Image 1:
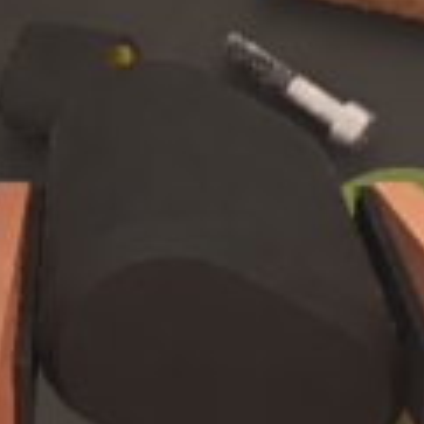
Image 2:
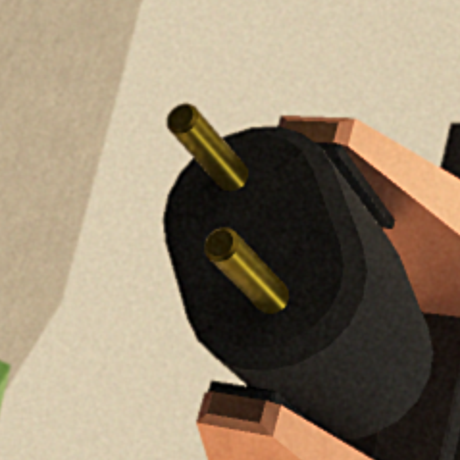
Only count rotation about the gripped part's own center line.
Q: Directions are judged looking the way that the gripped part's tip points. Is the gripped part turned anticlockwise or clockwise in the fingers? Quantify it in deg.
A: Clockwise, 31 degrees

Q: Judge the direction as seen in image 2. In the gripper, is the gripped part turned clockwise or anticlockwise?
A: Anticlockwise

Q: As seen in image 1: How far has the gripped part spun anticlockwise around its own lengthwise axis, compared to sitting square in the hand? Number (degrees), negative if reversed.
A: -31

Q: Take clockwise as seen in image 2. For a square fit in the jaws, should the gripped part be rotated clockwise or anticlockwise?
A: Clockwise
